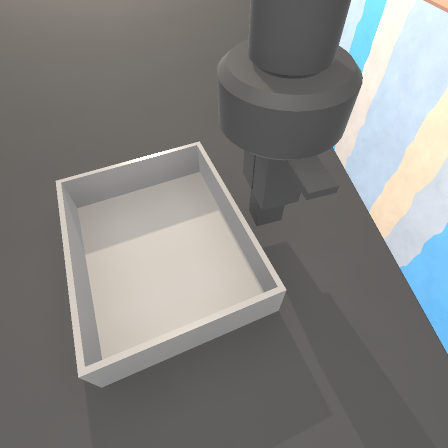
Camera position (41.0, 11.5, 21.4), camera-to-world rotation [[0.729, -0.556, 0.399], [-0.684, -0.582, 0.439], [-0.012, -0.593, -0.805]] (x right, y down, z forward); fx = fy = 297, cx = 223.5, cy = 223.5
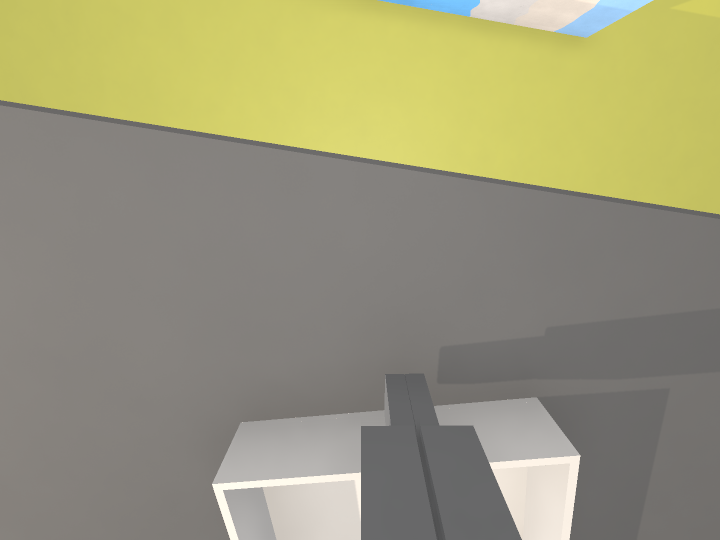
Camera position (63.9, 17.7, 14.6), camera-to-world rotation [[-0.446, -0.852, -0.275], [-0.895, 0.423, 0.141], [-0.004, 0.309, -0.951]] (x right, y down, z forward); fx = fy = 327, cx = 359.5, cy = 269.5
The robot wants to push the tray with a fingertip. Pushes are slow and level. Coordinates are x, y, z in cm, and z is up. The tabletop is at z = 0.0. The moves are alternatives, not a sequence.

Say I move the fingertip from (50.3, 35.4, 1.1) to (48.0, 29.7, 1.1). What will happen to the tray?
It slides along with almost no turn.

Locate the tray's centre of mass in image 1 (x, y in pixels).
(161, 246)

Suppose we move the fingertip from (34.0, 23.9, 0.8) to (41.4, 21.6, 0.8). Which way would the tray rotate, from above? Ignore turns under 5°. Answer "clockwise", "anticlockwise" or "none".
anticlockwise

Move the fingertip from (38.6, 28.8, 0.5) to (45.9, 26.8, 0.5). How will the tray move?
It slides, and turns clockwise by about 15° (seen from above).
